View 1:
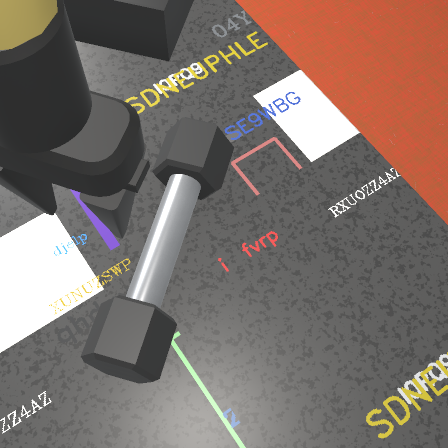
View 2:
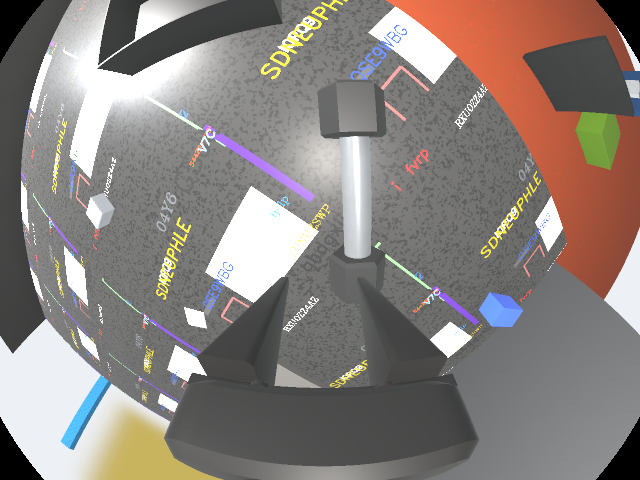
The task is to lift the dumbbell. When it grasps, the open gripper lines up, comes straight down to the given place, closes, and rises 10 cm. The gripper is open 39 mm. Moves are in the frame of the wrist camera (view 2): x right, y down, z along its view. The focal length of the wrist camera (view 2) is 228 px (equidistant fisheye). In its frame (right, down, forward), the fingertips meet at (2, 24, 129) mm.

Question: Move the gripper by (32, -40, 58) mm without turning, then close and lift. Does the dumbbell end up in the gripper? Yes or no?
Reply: No

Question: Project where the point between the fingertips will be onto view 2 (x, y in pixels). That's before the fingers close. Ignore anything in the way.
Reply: (359, 220)

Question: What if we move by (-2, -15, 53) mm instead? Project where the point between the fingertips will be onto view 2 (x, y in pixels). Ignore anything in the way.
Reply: (319, 251)

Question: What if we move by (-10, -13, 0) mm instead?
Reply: (304, 259)
